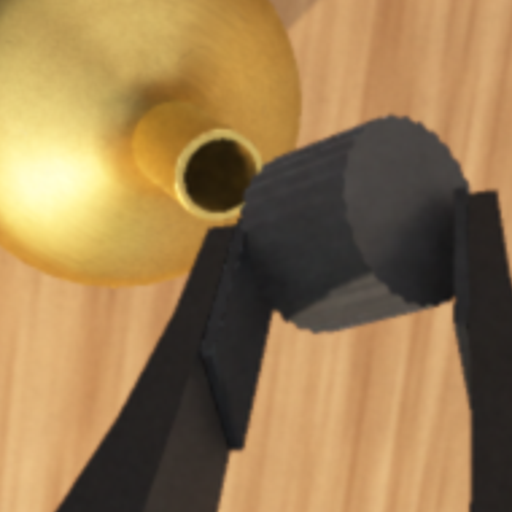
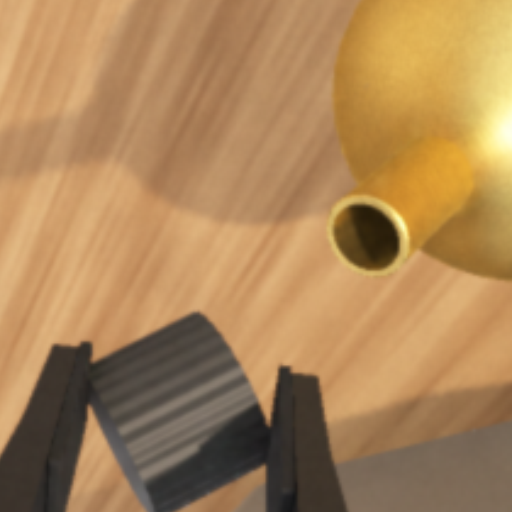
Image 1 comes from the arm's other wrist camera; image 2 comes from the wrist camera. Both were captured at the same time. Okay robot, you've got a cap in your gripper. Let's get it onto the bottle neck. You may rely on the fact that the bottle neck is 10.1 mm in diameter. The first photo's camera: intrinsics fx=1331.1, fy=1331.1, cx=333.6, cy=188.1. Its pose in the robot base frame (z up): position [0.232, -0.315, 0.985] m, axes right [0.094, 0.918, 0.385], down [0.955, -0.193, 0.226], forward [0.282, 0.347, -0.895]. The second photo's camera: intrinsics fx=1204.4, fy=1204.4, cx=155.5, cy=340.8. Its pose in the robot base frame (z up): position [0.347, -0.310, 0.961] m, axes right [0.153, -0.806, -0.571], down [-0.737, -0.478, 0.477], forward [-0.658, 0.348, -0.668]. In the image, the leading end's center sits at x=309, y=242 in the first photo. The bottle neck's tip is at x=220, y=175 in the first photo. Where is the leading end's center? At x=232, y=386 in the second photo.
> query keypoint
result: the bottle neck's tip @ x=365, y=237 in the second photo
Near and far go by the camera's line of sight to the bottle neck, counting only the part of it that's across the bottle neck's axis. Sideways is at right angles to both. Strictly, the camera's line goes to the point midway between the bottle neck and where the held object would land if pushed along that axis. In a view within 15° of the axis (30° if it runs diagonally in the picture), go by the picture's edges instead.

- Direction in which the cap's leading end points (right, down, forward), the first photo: [-0.69, 0.24, 0.68]
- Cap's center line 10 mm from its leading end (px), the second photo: x=139, y=434

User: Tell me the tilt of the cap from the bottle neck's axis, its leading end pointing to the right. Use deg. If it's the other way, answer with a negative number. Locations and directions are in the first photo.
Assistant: -24
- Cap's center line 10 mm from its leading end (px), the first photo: x=393, y=216

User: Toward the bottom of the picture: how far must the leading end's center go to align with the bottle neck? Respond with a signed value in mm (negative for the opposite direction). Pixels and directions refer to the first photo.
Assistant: 1

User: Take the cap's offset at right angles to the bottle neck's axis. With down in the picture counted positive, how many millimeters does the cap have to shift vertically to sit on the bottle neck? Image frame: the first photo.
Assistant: 1 mm
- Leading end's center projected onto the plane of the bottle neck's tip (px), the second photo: x=375, y=251
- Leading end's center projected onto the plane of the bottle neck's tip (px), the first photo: x=206, y=169
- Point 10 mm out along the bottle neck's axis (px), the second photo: x=323, y=277
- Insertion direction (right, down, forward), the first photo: [-0.39, -0.23, 0.89]

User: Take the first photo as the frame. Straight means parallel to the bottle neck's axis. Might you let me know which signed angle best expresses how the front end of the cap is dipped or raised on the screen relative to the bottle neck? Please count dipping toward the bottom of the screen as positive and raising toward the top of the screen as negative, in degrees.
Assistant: +24°
